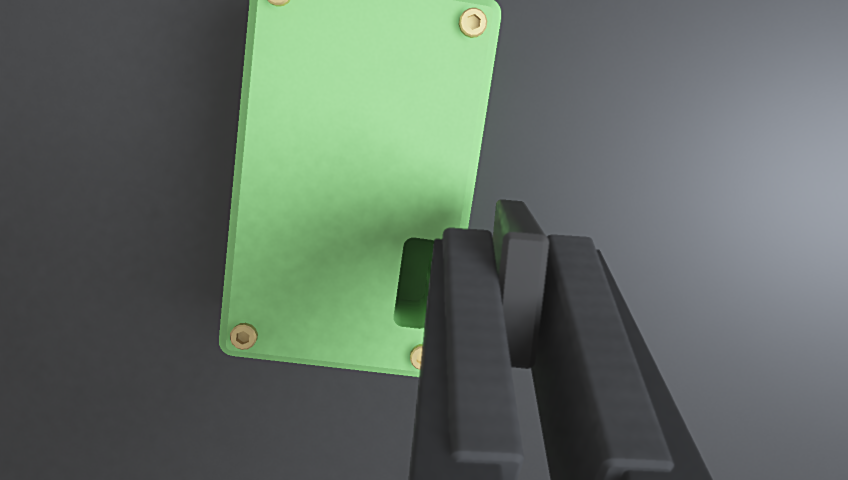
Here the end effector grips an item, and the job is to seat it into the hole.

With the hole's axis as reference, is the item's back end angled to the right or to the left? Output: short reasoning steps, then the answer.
Tip at [506, 244]
30 mm back along its center line: [515, 284]
If it were straight, that would be at [549, 285]
The difference has a component of 33.7 px to the left
At about 7.43 px/mm, that's 33.7 / 7.43 = 4.5 mm
Its back end leans asin(4.5 / 30) = 9° that way, so its tip points to the right
Answer: Left
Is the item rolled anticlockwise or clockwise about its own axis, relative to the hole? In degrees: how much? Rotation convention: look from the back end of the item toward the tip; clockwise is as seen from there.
Anticlockwise, 4°
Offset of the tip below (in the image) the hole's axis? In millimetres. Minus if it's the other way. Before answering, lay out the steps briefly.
Tip at [506, 244], hole at [416, 283]
Gap along the axis ≈ 10.6 mm
Pushed straight in, it lands at [496, 235]
Its miss has a component of 47.5 px toward the top of the picture
Scale that way ≈ 4.85 px/mm
Offset = 47.5 / 4.85 = 9.8 mm
Answer: -9.8
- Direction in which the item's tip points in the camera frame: [0.09, -0.16, 0.98]
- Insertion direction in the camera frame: [-0.06, -0.17, 0.98]
